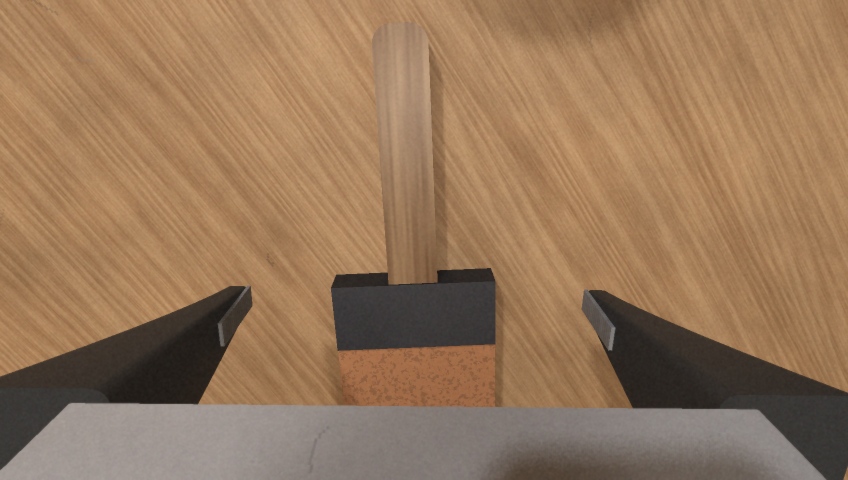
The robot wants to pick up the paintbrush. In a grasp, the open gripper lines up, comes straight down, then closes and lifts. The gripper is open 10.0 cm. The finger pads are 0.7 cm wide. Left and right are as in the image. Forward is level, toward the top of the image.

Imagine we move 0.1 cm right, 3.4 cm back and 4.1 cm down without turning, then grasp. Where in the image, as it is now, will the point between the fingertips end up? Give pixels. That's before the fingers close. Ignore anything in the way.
(421, 332)

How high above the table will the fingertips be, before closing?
0.3 cm

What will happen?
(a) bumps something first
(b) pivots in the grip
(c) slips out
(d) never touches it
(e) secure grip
e
